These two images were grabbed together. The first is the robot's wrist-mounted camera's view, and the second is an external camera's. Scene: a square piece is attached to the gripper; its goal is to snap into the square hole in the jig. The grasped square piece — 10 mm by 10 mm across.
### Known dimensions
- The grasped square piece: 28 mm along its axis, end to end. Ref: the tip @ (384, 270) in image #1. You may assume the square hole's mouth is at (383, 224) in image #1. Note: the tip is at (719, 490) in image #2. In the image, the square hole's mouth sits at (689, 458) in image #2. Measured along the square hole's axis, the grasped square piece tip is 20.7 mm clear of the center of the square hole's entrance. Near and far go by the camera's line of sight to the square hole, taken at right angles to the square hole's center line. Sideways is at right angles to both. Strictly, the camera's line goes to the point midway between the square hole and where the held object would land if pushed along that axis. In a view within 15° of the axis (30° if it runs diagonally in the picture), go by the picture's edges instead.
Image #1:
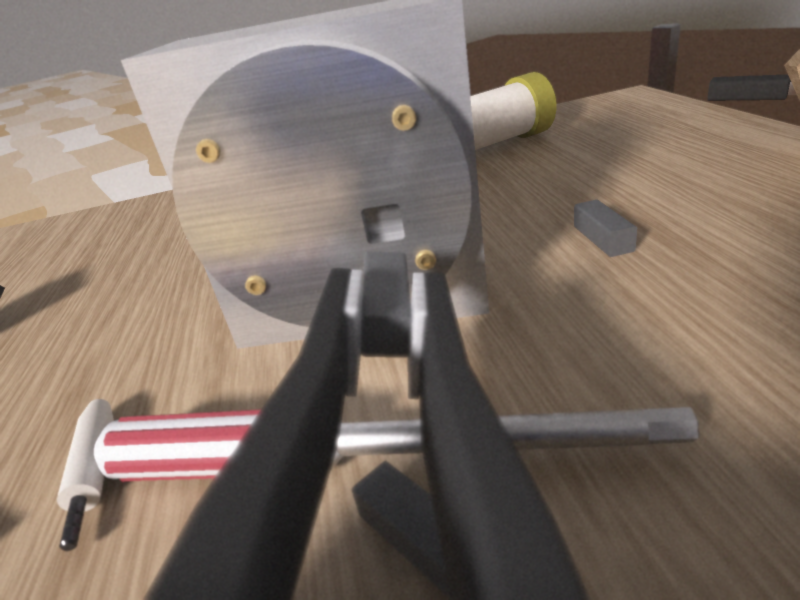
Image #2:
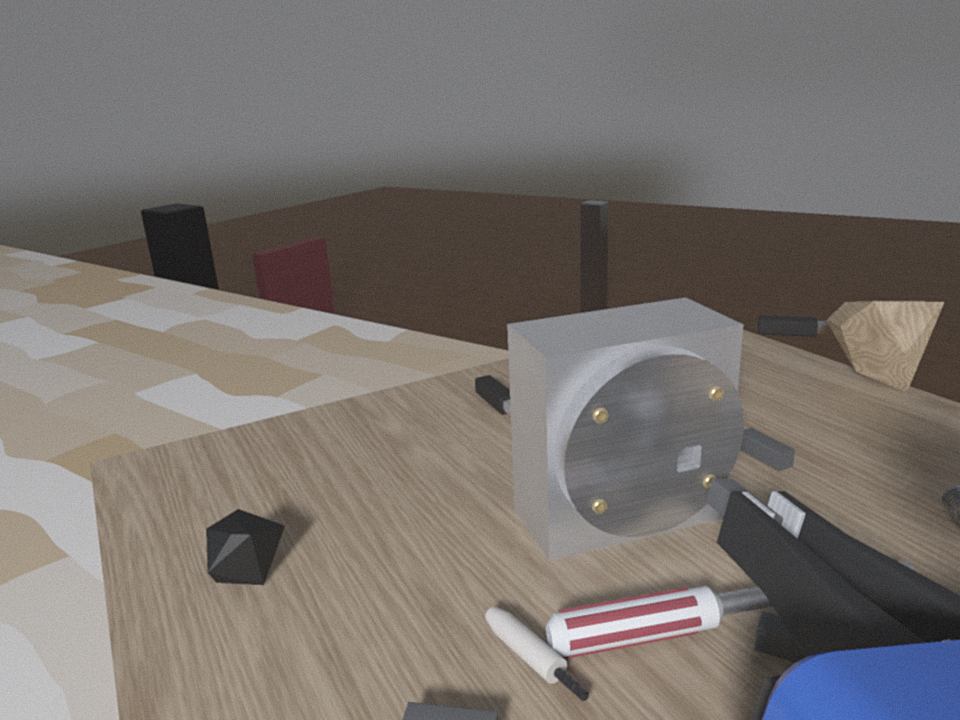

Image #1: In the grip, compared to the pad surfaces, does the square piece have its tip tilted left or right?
Left
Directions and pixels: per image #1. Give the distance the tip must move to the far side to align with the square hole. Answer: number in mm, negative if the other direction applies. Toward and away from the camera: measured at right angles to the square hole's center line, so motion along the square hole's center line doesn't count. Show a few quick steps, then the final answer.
Image #1: tip at (384, 270), square hole at (383, 224)
Image #2: tip at (719, 490), square hole at (689, 458)
Let g be the gap along the axis, d the offset away from image #1's camera, and s the offset to the right in image #1
s ≈ 0.8 mm
In image #1 it looks 11.0 mm out along the axis: 0.4 g + 0.92 d - 0.01 s = 11.0
In image #2 it looks 15.8 mm out along the axis: 0.68 g + 0.39 d + 0.62 s = 15.8
Solving: g = 20.8 mm, d = 2.9 mm
So: -2.9
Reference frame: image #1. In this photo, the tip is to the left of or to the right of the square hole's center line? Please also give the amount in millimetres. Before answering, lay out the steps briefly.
Tip at (384, 270), square hole at (383, 224)
Gap along the axis ≈ 20.7 mm
Pushed straight in, it lands at (385, 234)
Its miss has a component of 3.0 px right
Scale that way ≈ 3.67 px/mm
Offset = 3.0 / 3.67 = 0.8 mm
So: 0.8 mm right
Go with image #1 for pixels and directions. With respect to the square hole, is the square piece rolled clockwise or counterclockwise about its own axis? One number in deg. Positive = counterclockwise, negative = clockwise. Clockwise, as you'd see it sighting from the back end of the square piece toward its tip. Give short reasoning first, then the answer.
Across its tip, its midline runs from (363, 269) to (405, 271)
Matched to the square hole, that would run from (364, 273) to (405, 267)
So it's rolled about 12° clockwise
So: -12
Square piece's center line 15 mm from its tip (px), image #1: (385, 303)
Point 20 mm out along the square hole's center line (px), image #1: (381, 258)
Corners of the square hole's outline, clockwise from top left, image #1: (360, 209), (399, 203), (405, 238), (367, 244)
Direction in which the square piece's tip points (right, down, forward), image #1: [-0.03, -0.54, 0.84]
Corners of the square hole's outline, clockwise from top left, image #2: (678, 449), (701, 444), (700, 467), (677, 472)
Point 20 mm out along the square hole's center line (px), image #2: (718, 482)
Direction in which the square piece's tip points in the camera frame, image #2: [-0.32, -0.34, 0.88]
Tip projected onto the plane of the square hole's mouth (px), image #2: (689, 465)
